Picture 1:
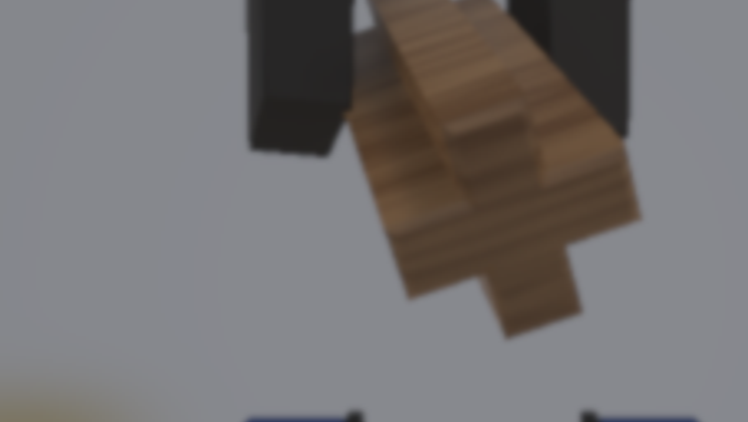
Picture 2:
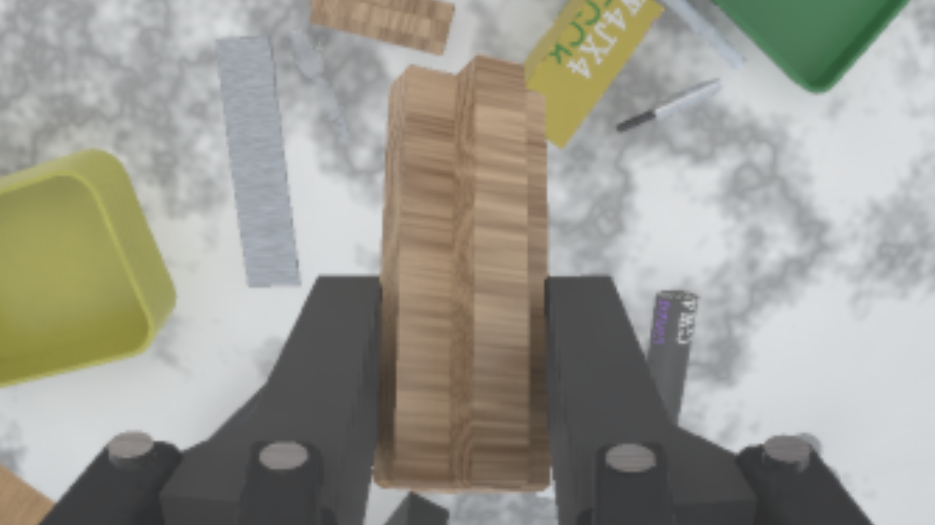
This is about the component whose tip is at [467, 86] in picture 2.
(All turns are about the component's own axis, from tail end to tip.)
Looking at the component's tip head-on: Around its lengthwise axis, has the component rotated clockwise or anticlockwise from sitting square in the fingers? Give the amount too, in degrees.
anticlockwise, 26°
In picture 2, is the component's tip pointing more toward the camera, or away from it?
away
